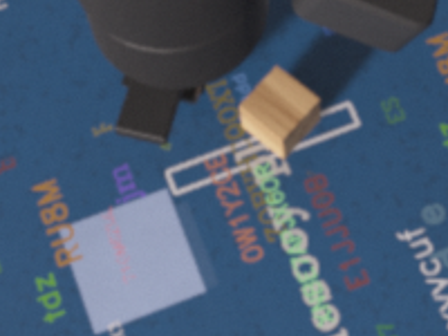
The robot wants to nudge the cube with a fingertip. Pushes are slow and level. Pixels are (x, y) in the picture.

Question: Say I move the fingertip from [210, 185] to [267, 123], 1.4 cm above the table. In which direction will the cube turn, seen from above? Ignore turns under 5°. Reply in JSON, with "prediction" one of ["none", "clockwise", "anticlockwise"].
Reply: {"prediction": "none"}
